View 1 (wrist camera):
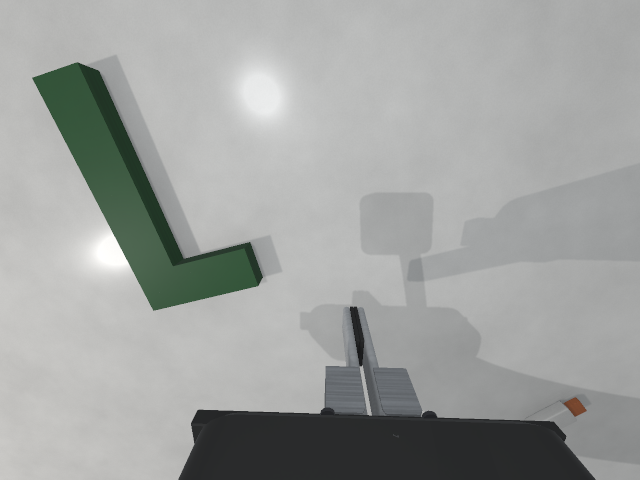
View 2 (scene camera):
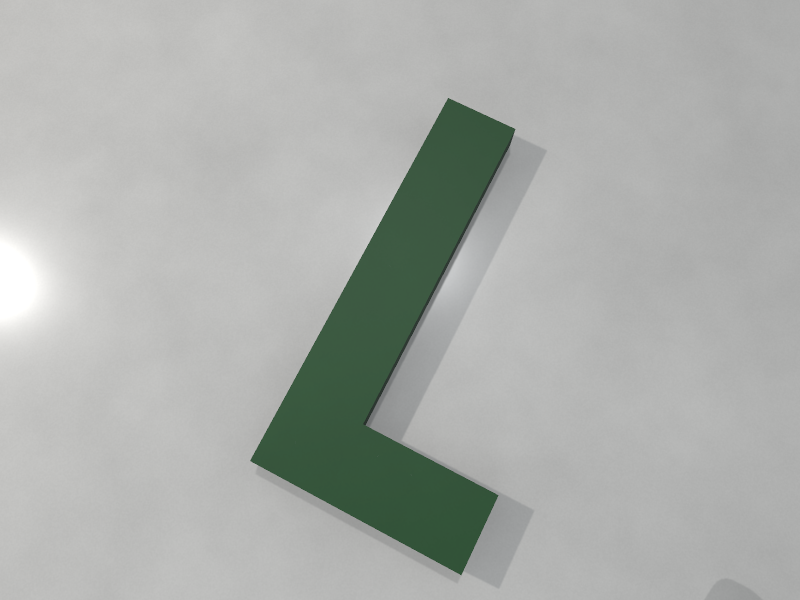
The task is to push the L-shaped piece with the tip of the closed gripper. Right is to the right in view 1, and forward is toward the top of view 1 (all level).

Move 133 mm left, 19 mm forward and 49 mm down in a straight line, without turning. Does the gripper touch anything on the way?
Yes.
